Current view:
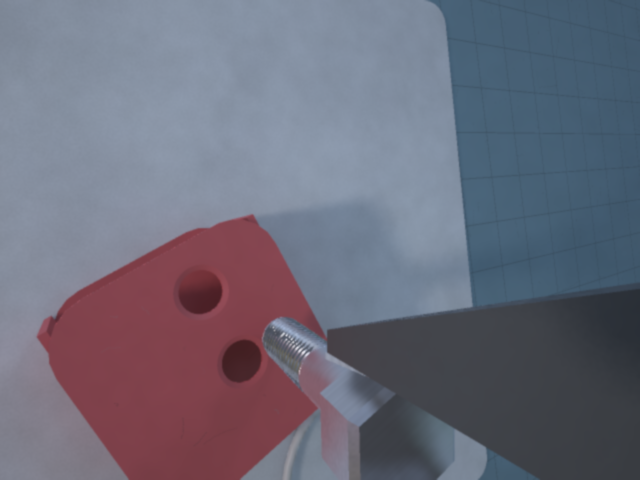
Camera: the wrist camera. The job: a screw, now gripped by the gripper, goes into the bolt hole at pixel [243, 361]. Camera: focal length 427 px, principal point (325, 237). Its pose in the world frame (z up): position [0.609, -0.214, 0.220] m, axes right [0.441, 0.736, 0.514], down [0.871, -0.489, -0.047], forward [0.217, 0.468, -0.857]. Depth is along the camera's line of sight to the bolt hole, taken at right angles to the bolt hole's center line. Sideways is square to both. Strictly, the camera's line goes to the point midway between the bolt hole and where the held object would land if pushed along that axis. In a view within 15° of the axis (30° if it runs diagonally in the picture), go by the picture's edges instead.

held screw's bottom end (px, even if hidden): (282, 337)
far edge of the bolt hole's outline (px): (260, 369)
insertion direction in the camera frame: [-0.51, 0.05, 0.86]
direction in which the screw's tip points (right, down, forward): [-0.40, -0.04, 0.92]
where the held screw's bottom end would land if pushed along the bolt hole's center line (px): (268, 332)
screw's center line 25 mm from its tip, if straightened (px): (314, 348)
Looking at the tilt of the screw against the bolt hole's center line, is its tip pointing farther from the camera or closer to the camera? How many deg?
4.1° farther
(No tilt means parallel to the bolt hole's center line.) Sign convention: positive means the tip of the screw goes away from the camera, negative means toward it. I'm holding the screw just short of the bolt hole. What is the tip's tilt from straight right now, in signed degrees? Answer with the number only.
4.1
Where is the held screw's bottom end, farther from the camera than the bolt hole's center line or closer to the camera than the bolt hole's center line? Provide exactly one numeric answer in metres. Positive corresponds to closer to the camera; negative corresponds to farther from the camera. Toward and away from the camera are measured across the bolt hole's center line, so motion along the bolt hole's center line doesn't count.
-0.004
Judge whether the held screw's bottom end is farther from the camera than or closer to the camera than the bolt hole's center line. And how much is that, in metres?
0.004 m farther
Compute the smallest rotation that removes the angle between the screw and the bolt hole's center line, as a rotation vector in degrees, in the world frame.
[-9, -1, 0]
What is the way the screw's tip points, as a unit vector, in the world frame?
[-0.01, 0.16, -0.99]
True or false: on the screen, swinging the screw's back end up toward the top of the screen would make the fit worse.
False
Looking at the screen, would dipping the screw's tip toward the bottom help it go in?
Yes
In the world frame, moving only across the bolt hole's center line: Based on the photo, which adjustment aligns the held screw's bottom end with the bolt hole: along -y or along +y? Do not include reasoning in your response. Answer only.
-y
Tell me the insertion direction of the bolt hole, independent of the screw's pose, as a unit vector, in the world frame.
[0.00, 0.00, -1.00]
